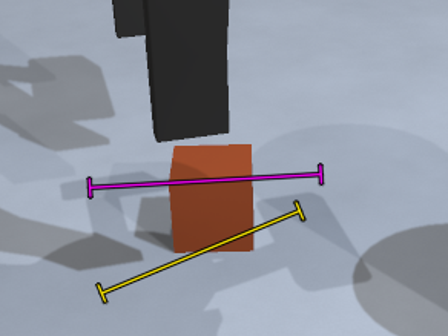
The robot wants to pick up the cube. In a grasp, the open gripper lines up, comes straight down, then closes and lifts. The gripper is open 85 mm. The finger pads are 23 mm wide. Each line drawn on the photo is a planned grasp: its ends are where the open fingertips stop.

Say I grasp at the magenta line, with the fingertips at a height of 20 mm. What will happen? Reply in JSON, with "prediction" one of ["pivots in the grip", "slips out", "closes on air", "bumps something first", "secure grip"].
{"prediction": "secure grip"}
